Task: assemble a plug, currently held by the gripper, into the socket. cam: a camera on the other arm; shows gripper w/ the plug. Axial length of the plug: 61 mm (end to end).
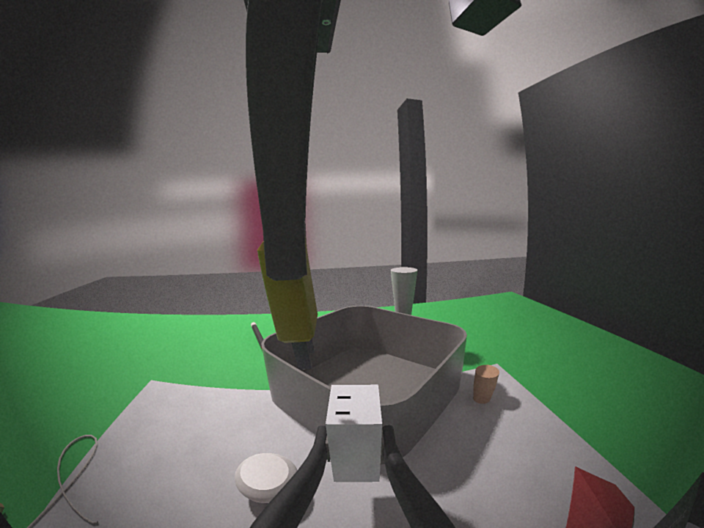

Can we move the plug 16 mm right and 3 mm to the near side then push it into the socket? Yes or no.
No. Tilt the plug's back end 5.5 deg right and 5.5 deg to the far side, pivoting on its tip. Turn it 2.6 deg clockwise, as seen from its back end. Then make that move, and push it straight in.
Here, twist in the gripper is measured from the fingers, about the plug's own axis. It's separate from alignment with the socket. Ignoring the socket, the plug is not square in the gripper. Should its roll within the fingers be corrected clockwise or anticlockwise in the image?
Anticlockwise
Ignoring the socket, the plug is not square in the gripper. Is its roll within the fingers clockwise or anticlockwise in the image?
Clockwise
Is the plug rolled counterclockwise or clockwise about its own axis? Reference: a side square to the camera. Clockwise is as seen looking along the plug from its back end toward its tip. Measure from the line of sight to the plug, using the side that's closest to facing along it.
clockwise
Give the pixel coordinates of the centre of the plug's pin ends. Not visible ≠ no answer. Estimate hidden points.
(307, 360)
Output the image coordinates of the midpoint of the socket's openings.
(343, 405)
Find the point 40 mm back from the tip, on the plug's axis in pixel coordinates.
(290, 283)
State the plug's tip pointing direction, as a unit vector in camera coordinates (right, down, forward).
[0.10, 0.96, 0.28]
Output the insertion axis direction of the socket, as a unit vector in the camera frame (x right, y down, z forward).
[0.02, 0.99, 0.17]
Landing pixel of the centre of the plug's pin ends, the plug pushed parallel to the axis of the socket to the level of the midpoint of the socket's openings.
(312, 403)
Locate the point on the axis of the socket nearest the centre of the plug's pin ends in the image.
(340, 362)
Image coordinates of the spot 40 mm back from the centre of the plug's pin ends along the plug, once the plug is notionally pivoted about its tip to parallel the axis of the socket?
(299, 280)
